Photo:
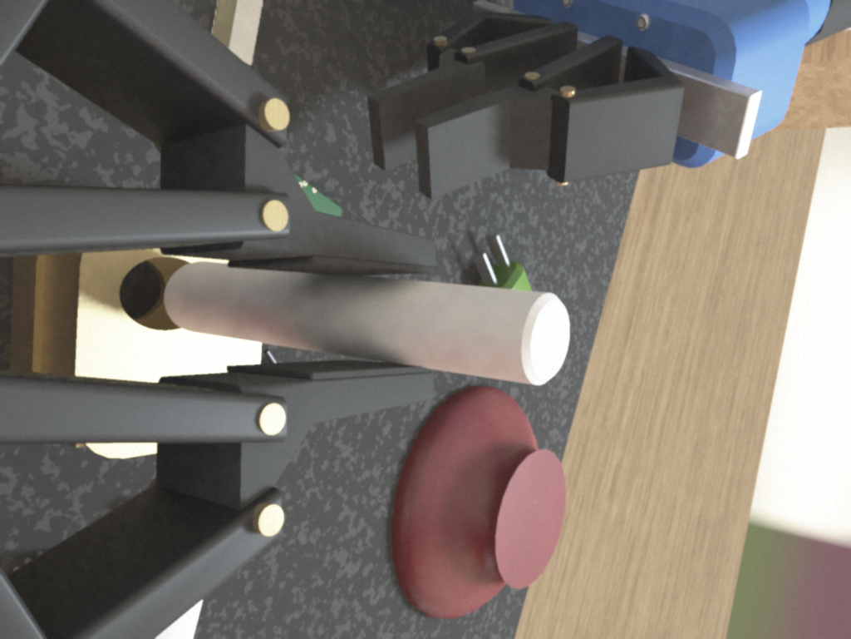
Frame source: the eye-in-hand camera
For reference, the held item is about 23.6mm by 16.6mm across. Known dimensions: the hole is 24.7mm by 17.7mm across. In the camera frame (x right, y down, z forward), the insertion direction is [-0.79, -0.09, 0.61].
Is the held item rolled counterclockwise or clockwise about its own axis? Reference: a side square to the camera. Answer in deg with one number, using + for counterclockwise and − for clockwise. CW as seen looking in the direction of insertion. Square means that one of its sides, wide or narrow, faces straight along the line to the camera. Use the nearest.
4

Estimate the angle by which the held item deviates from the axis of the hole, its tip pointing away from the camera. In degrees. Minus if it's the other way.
-10

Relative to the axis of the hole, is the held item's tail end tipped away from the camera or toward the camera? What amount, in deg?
Away, 10 degrees

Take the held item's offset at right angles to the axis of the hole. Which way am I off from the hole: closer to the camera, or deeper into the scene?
Deeper into the scene.

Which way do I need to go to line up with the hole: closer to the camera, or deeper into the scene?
Closer to the camera.

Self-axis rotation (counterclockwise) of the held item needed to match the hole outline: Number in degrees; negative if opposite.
1

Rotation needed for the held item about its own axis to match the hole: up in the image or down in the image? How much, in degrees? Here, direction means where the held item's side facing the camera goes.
Down, 1 degree

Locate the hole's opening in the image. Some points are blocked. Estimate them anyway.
(167, 293)

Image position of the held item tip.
(199, 296)

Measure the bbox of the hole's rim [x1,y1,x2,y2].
[119, 256, 211, 330]

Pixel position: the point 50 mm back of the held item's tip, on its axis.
(385, 319)

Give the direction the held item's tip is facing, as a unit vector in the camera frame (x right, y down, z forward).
[-0.88, -0.11, 0.46]

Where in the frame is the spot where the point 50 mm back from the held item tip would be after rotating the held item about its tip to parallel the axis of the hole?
(358, 315)

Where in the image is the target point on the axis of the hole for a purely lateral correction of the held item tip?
(192, 296)

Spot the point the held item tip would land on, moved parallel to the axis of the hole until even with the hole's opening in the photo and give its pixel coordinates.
(174, 293)
